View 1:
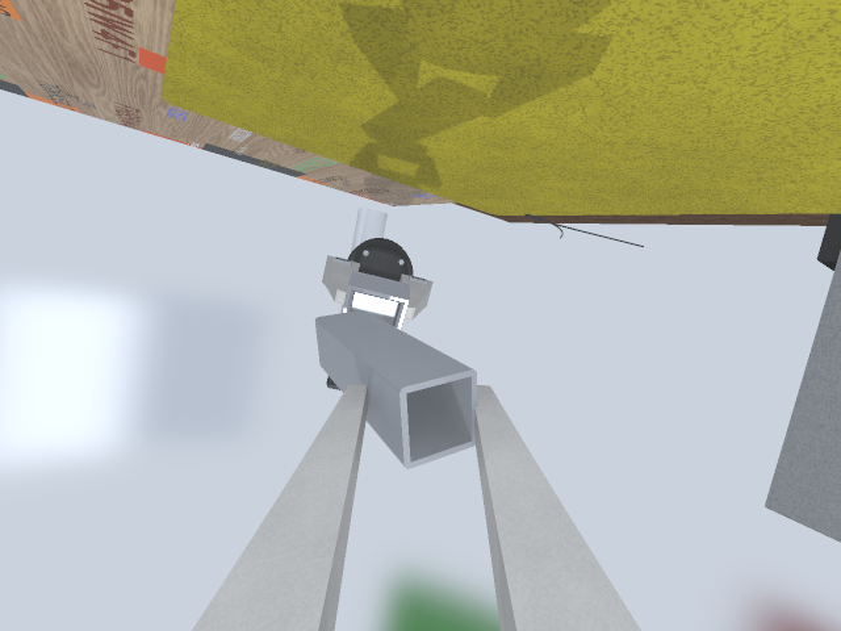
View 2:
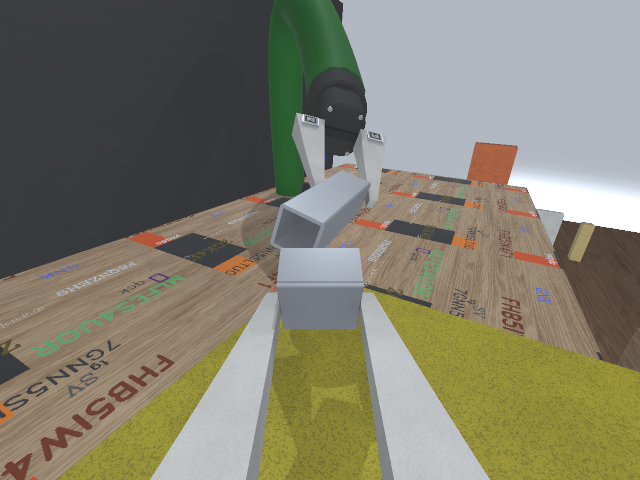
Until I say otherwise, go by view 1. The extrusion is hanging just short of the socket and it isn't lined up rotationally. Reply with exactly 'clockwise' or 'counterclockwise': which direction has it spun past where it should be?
counterclockwise

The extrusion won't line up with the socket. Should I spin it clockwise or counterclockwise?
Spin it 14.4° clockwise.

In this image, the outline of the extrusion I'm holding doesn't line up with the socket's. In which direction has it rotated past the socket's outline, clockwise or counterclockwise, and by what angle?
Counterclockwise, 14.4°.

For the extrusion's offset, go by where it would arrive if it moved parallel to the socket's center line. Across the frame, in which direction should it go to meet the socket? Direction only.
right

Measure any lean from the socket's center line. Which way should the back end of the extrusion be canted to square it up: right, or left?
It should be canted left.

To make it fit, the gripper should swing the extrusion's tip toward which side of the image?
Right

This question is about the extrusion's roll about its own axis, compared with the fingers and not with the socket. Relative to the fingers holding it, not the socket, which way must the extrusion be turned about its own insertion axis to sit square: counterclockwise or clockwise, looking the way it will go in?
Clockwise

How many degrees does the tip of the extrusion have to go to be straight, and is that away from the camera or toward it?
23.1°, toward the camera
